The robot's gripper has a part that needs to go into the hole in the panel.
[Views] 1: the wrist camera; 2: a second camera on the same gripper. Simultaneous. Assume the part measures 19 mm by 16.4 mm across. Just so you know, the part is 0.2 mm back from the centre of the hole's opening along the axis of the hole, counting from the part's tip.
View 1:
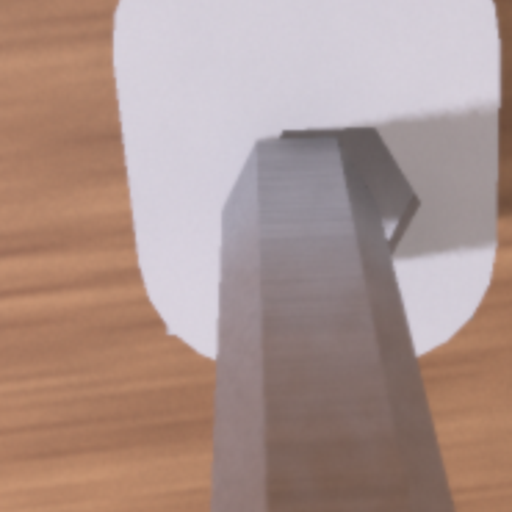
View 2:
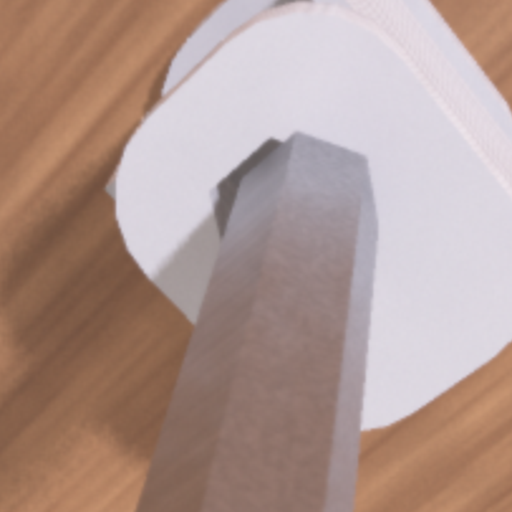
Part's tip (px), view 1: (300, 206)
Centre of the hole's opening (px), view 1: (332, 206)
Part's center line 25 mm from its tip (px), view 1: (308, 281)
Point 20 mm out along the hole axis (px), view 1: (342, 265)
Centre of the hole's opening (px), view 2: (287, 219)
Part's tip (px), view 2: (310, 202)
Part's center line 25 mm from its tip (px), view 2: (294, 285)
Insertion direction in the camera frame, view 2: [0.11, -0.62, 0.78]
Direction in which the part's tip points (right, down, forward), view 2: [0.11, -0.62, 0.78]
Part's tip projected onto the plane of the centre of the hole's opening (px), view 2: (311, 202)
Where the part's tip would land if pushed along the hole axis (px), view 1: (300, 205)
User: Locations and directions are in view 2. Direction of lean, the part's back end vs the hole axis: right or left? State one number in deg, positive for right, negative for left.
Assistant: 0
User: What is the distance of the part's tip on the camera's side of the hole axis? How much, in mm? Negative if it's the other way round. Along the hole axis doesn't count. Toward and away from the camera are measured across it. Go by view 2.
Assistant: 2.9
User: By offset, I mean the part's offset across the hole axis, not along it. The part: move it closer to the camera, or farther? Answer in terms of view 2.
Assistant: Farther
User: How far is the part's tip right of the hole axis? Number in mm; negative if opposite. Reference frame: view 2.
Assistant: 2.6
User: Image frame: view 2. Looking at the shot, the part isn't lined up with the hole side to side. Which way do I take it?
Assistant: Left
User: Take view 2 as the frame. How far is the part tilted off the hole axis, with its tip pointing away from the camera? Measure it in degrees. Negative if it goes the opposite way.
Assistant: 0
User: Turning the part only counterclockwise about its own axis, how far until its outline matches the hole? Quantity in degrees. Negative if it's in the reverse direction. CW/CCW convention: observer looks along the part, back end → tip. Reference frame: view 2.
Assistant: 0
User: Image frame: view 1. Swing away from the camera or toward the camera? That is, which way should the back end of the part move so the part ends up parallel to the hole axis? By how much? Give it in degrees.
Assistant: 0 degrees
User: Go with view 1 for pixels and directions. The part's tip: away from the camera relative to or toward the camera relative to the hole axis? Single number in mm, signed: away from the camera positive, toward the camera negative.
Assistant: -0.6
